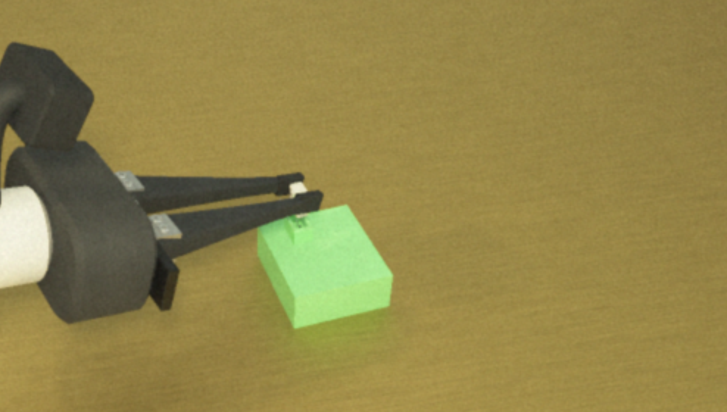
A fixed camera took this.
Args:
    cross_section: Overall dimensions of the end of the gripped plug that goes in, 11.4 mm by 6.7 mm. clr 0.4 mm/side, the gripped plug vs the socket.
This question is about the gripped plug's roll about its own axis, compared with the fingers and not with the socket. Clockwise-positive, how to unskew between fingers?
-13°
